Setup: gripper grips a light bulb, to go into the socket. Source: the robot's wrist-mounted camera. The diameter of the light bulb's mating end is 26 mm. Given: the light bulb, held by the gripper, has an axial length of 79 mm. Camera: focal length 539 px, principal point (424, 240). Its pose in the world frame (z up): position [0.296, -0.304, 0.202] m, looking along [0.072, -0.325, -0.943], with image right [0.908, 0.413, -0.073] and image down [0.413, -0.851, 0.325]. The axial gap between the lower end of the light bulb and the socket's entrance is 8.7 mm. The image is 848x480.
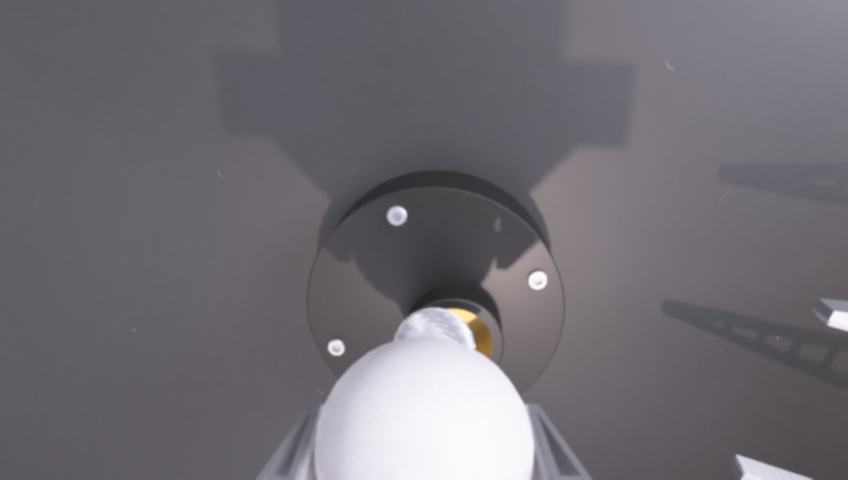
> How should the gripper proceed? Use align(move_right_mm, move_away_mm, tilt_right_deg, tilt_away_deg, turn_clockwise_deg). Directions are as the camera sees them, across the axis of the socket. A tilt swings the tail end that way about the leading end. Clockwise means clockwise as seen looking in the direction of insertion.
align(6.2, 5.0, 0, 6, 0)
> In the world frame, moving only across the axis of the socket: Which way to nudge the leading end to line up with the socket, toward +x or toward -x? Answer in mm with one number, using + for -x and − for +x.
-8
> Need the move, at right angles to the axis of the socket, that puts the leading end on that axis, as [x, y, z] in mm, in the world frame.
[7.6, -2.3, 0.0]
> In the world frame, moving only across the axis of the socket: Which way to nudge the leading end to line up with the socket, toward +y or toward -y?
-y
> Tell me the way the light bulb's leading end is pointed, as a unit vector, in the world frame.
[0.03, -0.10, -0.99]
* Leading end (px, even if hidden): (434, 343)
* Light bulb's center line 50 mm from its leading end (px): (425, 431)
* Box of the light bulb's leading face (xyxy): [397, 309, 470, 377]
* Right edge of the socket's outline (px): (492, 348)
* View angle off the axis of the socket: 30°
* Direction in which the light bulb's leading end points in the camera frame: [0.06, -0.22, 0.97]
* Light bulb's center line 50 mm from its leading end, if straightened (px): (422, 451)
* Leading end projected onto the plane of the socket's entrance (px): (435, 330)
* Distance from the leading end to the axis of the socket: 8 mm
